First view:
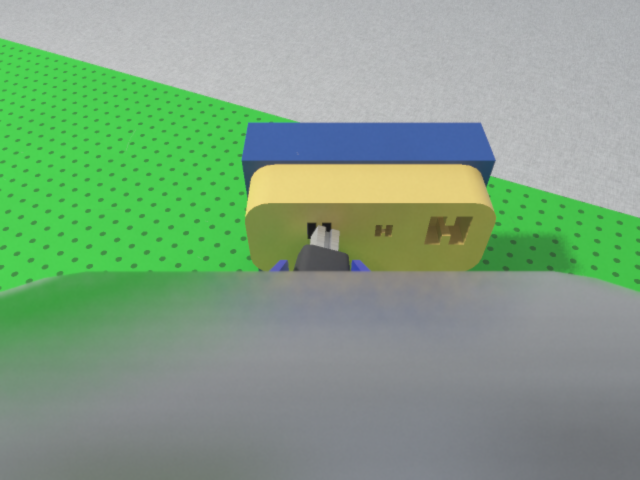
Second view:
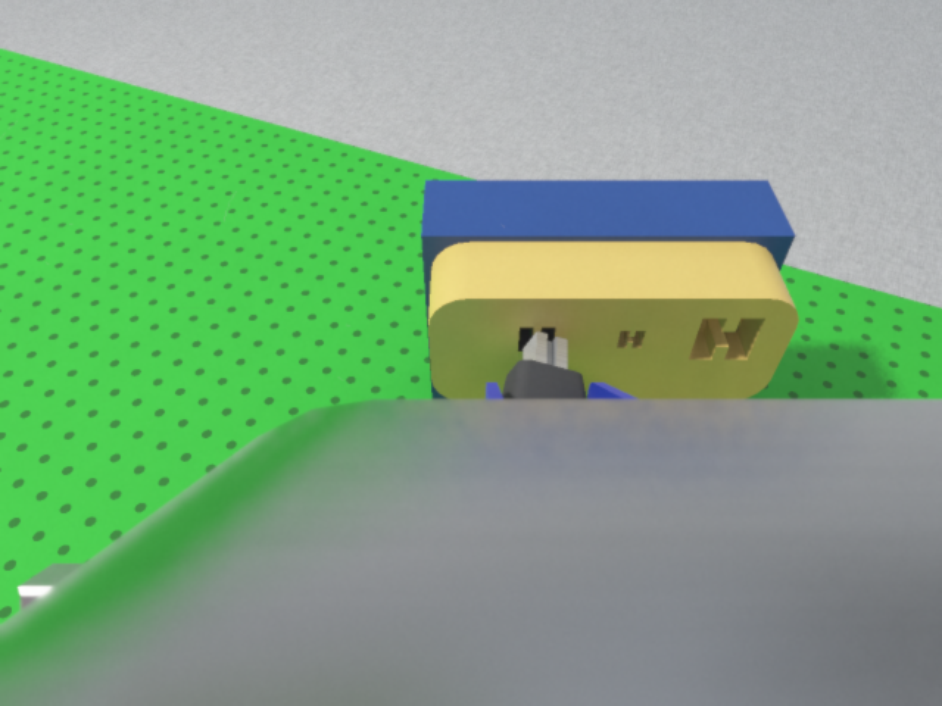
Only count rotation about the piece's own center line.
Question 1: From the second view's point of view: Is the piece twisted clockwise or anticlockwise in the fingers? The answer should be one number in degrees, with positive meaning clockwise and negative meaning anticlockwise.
19
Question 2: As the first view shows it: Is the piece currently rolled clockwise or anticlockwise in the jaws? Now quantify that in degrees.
clockwise, 19 degrees
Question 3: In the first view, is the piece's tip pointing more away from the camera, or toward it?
away
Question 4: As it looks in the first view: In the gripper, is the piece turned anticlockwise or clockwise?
clockwise
